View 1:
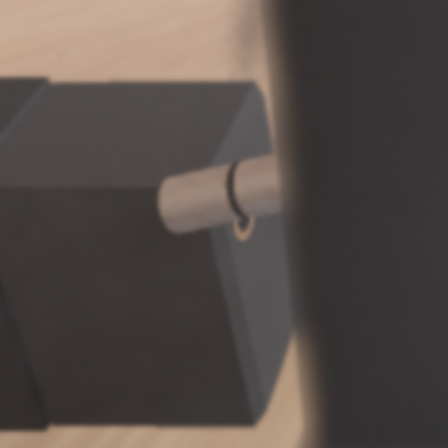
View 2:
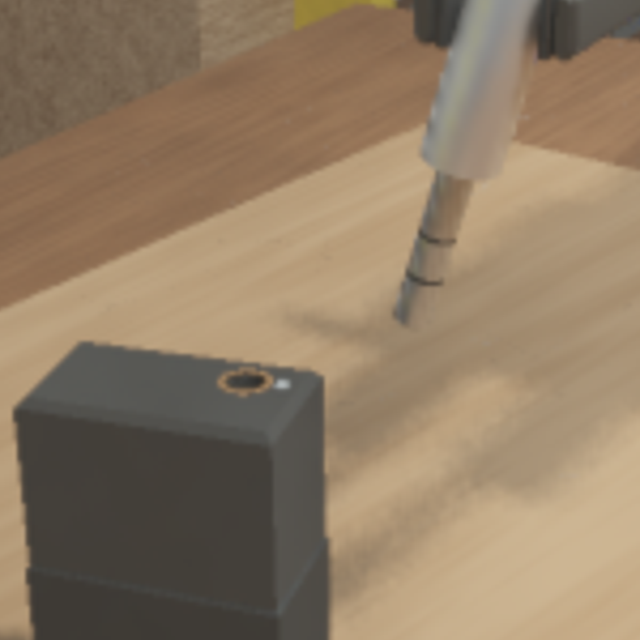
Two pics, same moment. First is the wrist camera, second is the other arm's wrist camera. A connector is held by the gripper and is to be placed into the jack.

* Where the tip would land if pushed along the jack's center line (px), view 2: (409, 334)

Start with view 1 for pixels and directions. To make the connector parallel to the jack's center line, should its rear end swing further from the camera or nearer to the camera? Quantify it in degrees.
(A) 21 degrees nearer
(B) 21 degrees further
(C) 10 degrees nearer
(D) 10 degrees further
D

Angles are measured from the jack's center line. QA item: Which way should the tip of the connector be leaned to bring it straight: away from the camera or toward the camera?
The tip should be leaned 10° toward the camera.

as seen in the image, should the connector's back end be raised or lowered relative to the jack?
it should be lowered.
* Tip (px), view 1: (168, 206)
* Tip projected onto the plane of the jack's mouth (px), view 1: (150, 206)

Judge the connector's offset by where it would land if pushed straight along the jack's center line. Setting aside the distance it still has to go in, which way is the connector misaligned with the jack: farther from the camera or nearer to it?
Nearer

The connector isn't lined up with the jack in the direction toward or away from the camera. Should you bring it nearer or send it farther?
Farther
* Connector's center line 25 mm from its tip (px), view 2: (451, 189)
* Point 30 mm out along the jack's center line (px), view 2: (239, 208)
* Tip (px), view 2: (409, 323)
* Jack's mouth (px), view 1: (244, 208)
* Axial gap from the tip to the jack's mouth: 2 mm
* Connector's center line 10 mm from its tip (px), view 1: (249, 188)
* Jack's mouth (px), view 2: (245, 381)

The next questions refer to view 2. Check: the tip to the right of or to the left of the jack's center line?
Right

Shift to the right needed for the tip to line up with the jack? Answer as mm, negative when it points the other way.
-27
